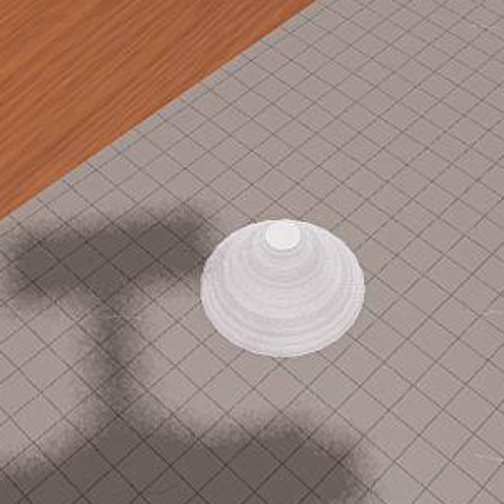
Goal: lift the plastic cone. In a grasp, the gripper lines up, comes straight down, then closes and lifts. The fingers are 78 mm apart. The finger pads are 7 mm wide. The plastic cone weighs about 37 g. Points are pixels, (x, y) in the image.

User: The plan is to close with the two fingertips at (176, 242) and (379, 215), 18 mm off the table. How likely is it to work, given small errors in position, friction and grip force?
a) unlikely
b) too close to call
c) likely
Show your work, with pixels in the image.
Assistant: Way in: clear.
The fingers overlap it by 9 mm from their tips.
They meet a corner or a slope.
That's too steep for friction to hold.
Answer: a
